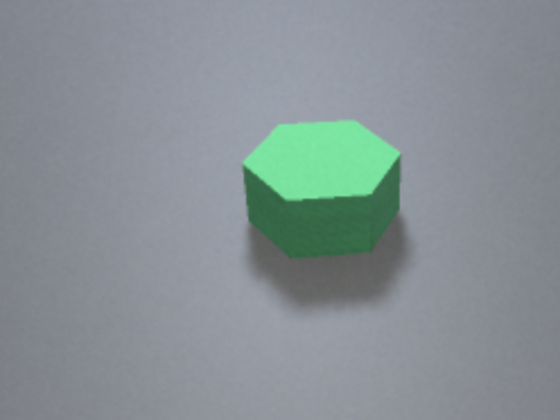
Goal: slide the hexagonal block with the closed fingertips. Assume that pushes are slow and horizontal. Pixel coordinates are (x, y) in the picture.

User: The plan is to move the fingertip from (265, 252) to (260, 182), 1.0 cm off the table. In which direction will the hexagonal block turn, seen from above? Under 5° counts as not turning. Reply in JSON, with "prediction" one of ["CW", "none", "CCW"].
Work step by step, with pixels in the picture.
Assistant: In the picture, it goes mostly up.
The center of mass is at (323, 187). Projected to the push's height, it's at (324, 191).
The push's line passes left of the center of mass.
Pushing up, left of the center of mass, turns it clockwise.
Answer: {"prediction": "CW"}
